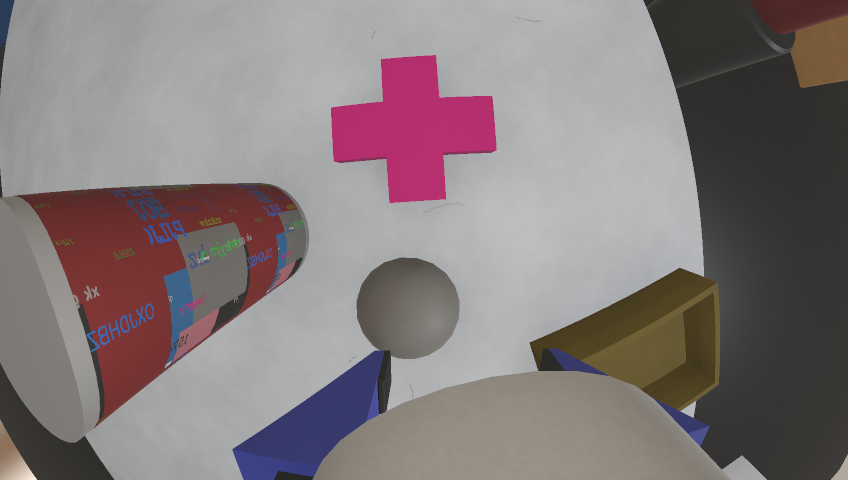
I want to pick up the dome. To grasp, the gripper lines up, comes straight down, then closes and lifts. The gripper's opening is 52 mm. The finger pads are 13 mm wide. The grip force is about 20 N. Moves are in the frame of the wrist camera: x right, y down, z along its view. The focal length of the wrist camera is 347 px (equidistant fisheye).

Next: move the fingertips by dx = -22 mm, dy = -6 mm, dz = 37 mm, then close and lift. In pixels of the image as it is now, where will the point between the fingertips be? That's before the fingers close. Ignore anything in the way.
[408, 324]

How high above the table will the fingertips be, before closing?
21 mm

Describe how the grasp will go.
It slips out of the fingers as they lift.

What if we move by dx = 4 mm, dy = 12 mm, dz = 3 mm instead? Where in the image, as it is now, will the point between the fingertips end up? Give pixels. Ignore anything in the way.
[475, 393]

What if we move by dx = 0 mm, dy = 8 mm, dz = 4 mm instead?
[465, 383]

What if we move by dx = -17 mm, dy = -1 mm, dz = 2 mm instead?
[418, 361]

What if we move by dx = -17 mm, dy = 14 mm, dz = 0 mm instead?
[417, 403]

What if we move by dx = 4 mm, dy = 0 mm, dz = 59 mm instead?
[460, 325]

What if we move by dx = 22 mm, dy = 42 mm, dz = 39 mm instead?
[500, 414]

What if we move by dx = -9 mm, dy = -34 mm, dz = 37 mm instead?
[438, 260]

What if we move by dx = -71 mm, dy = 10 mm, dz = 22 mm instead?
[292, 364]
